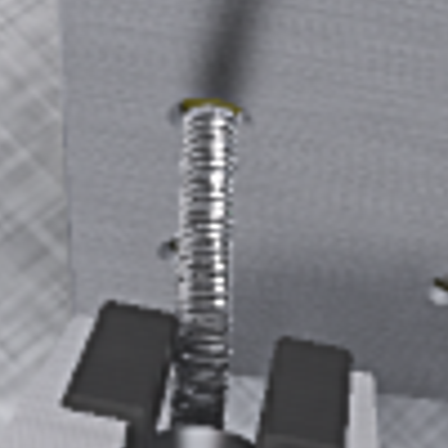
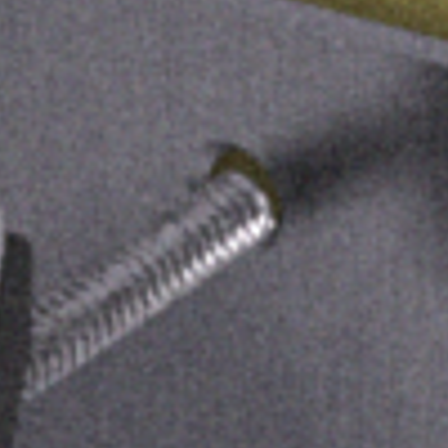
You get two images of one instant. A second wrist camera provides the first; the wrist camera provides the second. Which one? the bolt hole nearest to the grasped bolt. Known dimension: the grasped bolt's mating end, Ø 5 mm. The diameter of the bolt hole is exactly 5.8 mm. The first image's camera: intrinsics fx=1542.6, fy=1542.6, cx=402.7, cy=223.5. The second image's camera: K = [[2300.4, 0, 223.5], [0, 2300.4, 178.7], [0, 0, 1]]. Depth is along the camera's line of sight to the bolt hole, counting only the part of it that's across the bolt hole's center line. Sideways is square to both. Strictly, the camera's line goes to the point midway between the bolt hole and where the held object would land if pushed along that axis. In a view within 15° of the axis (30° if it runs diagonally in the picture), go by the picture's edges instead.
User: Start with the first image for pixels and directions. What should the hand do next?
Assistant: Tilt the grasped bolt's rear end 5 deg left, pivoting on its tip. Shift the grasped bolt 1.2 mm away from the camera. Then guide it straight in.
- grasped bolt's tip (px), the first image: (211, 117)
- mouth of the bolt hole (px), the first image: (210, 120)
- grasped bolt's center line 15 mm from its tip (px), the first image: (204, 269)
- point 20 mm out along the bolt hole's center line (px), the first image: (181, 321)
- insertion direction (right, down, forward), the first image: [0.07, -0.89, 0.46]
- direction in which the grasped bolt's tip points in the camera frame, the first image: [-0.01, -0.90, 0.43]
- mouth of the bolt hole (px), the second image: (233, 198)
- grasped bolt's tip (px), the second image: (244, 206)
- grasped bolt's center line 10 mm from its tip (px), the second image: (135, 278)
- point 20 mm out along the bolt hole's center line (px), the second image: (8, 324)
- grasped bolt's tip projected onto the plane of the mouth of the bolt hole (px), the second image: (247, 204)
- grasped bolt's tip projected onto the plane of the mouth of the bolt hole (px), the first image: (211, 114)
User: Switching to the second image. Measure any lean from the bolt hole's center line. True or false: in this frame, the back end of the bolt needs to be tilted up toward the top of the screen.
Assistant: True
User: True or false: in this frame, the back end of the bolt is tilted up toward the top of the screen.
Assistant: False
